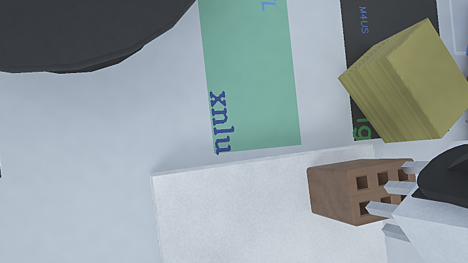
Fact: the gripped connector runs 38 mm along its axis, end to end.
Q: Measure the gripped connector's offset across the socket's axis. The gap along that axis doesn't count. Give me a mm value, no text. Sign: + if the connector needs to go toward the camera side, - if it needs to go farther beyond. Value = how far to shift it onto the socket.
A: -7.7

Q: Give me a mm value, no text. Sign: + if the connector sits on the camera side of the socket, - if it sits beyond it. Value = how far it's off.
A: 7.7

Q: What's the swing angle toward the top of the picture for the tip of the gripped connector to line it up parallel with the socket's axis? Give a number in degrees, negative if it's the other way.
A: 1

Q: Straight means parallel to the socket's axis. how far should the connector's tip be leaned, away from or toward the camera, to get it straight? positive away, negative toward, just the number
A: +3°

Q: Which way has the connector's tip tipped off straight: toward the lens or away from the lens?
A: Toward the lens, by 3°.

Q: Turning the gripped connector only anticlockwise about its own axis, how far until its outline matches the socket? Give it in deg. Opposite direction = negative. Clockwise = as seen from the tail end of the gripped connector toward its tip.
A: -32

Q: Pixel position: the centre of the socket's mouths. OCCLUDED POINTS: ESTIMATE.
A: [385, 191]

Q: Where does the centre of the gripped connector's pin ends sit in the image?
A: [396, 197]

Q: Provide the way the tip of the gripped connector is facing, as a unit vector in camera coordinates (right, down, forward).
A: [-0.45, 0.03, 0.89]

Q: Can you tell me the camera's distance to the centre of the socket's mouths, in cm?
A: 11.8 cm

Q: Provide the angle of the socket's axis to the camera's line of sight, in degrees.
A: 37°

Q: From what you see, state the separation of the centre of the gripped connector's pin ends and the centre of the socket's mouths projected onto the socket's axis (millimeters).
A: 15.1 mm

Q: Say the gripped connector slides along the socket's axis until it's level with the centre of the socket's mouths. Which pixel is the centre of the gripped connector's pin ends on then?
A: [364, 193]

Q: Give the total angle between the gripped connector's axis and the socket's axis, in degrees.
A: 3°
